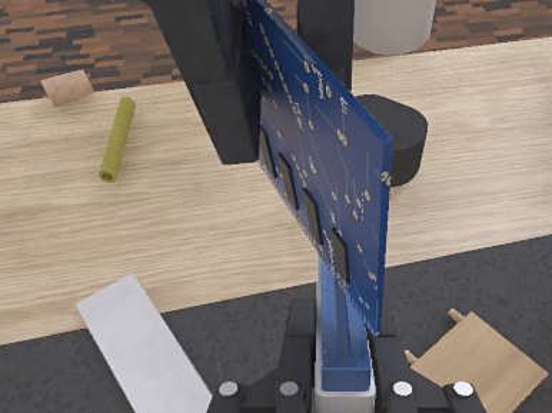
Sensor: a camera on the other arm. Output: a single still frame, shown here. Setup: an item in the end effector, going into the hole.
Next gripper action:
Tilt the item's back end 5 degrees right and 30 degrees away from the camera, pivoting on its leading end. Roll it 26 degrees clockwise, as seen from its back end. Move the item 10.0 mm right and 3.3 mm away from the camera. Then push it straight in.
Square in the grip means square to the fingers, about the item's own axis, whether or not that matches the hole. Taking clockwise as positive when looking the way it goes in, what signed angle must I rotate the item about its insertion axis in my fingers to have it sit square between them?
26°
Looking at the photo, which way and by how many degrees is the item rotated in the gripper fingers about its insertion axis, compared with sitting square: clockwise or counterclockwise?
counterclockwise, 26°
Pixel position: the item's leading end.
(307, 233)
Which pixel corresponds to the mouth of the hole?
(339, 283)
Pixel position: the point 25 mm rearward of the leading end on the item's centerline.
(295, 166)
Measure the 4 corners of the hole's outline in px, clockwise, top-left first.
(332, 237), (340, 237), (352, 357), (339, 357)
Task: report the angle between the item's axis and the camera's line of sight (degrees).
40
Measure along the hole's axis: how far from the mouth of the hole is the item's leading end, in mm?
18.2 mm
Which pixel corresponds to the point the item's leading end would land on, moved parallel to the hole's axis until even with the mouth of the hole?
(308, 288)
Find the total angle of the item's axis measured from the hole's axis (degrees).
31
